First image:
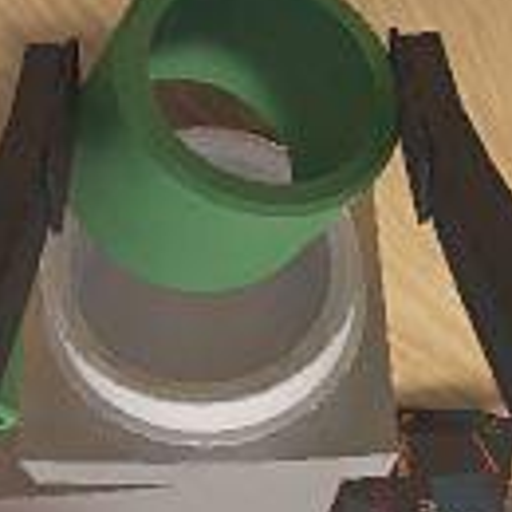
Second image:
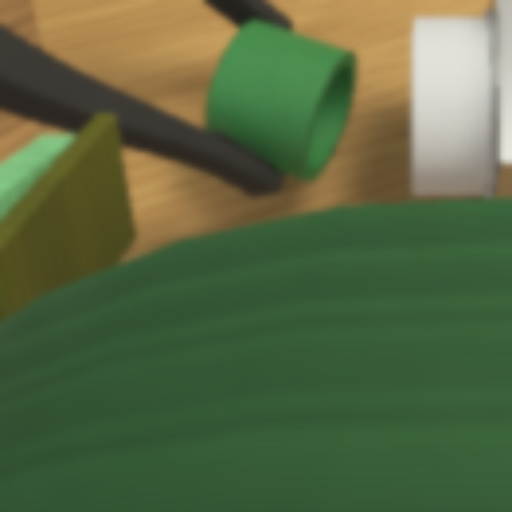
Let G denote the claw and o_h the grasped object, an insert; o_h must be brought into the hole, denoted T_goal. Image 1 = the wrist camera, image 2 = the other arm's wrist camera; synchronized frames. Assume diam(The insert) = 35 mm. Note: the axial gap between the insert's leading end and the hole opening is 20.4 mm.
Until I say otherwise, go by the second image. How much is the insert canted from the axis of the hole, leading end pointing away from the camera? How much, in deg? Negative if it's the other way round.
-10

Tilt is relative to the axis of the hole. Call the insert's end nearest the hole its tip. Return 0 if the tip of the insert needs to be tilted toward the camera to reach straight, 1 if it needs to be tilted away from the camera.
1

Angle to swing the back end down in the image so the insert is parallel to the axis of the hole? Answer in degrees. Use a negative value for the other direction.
17

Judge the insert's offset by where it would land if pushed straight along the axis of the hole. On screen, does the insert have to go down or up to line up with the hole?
Up

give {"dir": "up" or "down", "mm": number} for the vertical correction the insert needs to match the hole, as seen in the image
{"dir": "up", "mm": 3}

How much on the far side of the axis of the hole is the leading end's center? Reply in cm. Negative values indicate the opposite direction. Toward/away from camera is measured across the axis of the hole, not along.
0.5

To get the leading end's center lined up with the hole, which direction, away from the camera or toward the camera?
Toward
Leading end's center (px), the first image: (191, 168)
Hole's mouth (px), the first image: (199, 260)
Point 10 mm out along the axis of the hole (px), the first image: (197, 237)
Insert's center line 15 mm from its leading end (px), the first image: (230, 120)
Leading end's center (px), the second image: (331, 117)
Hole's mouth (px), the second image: (412, 106)
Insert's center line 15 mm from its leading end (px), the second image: (277, 99)
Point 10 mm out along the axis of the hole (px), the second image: (372, 105)
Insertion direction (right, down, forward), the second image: [1.00, 0.01, 0.01]
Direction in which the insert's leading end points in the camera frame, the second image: [0.94, 0.32, -0.16]
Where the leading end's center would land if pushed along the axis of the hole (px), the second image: (412, 118)
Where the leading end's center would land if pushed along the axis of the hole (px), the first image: (197, 222)
